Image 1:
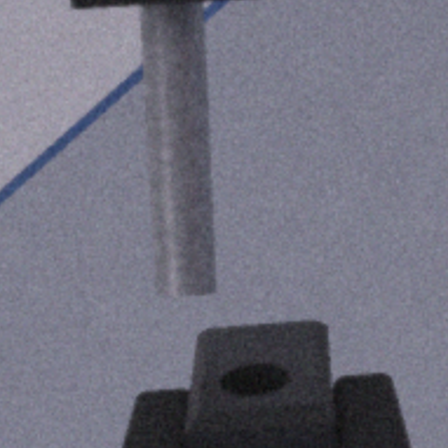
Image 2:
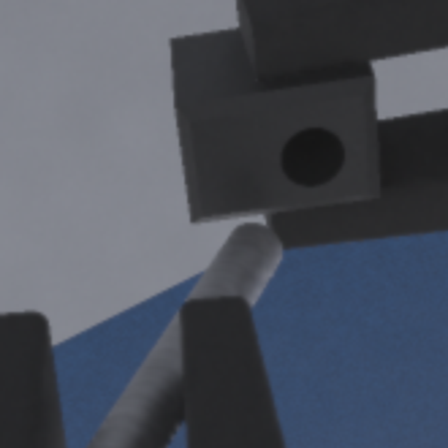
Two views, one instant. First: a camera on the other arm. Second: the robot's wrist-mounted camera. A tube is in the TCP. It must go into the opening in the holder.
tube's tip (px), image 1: (186, 294)
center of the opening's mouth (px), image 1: (254, 379)
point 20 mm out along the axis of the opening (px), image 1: (236, 218)
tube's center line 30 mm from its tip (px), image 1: (173, 33)
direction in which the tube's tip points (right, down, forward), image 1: [0.03, 0.97, 0.23]
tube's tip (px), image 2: (255, 248)
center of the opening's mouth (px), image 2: (312, 157)
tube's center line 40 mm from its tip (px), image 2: (145, 418)
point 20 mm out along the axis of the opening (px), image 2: (329, 232)
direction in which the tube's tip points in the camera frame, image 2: [0.37, -0.61, 0.70]
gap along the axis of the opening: 8 mm
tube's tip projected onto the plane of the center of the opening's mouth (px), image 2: (251, 219)
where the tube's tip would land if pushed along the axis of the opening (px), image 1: (194, 351)

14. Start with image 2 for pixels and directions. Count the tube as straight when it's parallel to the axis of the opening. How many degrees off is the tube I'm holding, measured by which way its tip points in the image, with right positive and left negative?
21°

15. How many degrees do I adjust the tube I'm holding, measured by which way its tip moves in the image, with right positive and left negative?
-21°

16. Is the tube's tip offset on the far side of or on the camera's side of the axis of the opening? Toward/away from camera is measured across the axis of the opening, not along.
far side

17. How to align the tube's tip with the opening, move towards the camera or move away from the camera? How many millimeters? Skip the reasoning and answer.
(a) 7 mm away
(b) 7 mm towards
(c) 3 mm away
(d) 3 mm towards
b

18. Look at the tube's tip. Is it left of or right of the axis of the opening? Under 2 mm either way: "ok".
left

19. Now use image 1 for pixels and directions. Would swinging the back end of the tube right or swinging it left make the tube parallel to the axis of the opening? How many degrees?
left, 5 deg

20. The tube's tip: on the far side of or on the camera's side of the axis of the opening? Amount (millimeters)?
far side, 10 mm

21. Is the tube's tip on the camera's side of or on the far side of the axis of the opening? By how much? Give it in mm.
far side, 10 mm
